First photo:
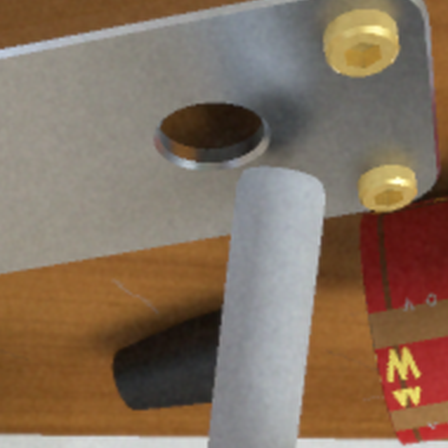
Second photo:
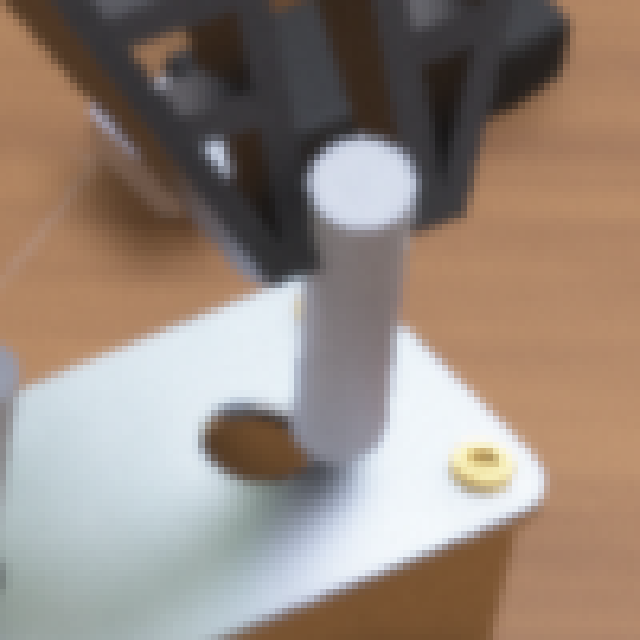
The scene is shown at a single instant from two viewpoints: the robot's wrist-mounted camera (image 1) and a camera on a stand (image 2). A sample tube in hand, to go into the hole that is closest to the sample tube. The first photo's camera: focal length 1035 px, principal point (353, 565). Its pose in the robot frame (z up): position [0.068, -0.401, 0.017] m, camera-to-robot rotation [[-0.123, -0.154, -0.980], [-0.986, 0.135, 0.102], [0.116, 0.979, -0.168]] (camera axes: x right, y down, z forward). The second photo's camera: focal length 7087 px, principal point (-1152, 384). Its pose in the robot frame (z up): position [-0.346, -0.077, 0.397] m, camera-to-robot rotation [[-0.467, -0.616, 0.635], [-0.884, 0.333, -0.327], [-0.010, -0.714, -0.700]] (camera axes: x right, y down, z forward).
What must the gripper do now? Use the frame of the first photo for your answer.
Swing the sample tube's back end 12.9 deg right and 14.9 deg to the near side, pivoting on its tip. Move the sample tube 0.59 cm left and 0.30 cm to the near side. Then push it straight in.

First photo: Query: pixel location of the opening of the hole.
(212, 138)

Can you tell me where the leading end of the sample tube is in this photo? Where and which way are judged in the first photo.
(282, 180)

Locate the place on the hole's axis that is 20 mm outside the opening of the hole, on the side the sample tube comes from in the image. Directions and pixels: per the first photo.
(234, 349)

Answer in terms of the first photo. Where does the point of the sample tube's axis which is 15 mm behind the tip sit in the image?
(263, 343)

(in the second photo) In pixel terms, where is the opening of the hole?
(257, 441)

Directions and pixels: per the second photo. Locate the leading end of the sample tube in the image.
(339, 425)

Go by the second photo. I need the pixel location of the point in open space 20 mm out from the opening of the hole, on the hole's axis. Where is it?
(288, 274)

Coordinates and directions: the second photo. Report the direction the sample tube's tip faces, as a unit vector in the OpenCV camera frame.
[0.14, 0.46, 0.88]

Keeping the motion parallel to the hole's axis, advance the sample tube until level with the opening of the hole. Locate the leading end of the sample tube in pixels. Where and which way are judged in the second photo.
(335, 449)

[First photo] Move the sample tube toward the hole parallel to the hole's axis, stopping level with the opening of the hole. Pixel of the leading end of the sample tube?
(279, 151)

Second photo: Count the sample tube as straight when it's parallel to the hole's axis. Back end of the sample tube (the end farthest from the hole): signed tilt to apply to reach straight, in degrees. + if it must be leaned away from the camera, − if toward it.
19.5°

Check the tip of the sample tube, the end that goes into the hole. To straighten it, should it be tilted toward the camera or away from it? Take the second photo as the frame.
Toward the camera
